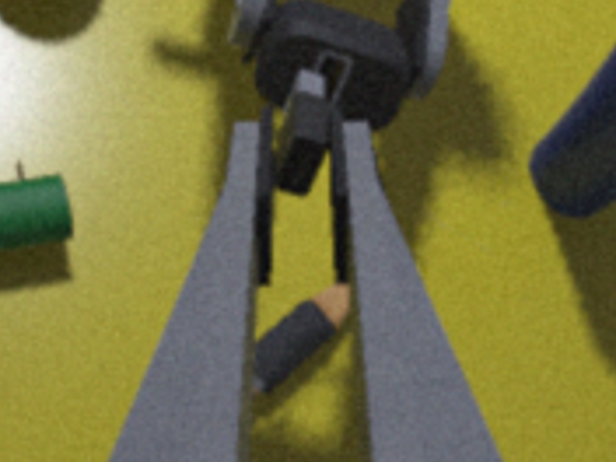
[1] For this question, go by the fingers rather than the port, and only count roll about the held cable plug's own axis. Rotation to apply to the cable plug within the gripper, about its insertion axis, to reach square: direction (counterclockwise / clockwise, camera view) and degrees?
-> counterclockwise, 20°
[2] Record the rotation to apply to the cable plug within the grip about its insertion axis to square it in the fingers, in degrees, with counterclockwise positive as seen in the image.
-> +20°
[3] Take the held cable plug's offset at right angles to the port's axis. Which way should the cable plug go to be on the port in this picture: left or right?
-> right
